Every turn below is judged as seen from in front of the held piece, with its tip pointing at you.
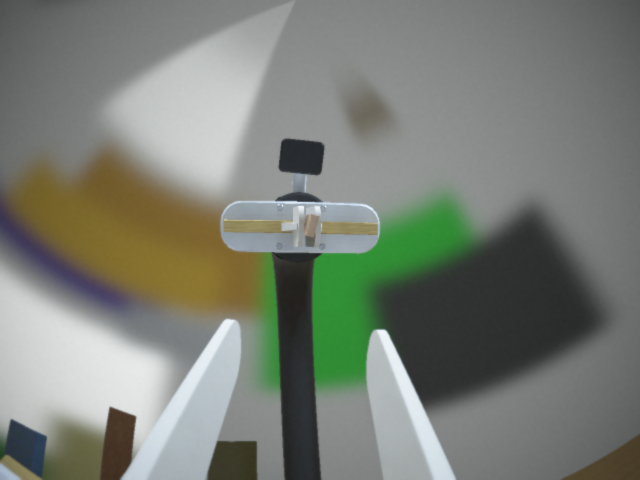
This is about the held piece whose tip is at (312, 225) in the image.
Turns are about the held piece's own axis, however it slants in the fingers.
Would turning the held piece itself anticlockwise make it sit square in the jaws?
yes
